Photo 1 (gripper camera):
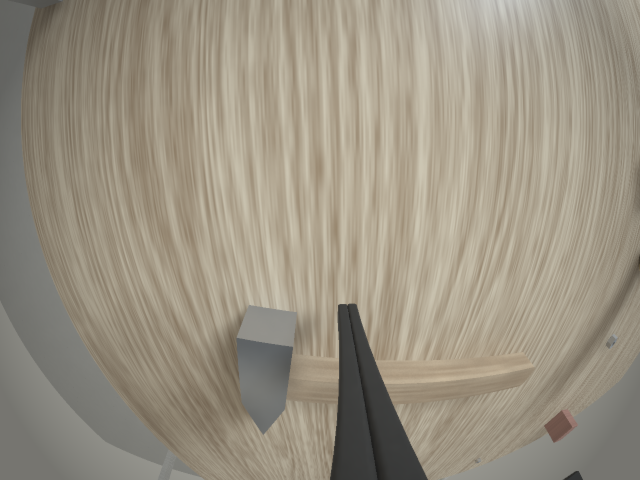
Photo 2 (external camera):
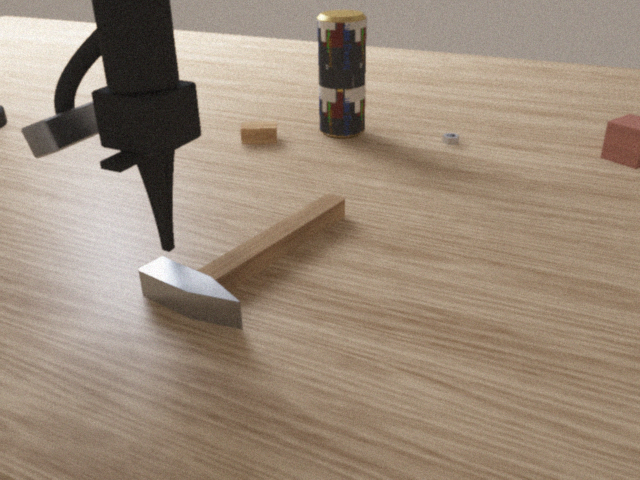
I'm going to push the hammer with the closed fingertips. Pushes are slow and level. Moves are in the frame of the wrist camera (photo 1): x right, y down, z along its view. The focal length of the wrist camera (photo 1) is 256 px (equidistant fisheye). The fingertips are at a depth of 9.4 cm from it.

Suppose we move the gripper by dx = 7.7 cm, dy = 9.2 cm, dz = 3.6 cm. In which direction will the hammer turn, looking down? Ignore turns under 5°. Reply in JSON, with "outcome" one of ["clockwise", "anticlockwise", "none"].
{"outcome": "clockwise"}

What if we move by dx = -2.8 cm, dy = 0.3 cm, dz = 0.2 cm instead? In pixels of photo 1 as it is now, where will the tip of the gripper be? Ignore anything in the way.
(274, 315)

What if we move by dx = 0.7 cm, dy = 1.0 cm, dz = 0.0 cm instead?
(364, 334)

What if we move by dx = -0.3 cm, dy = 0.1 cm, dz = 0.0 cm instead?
(337, 313)
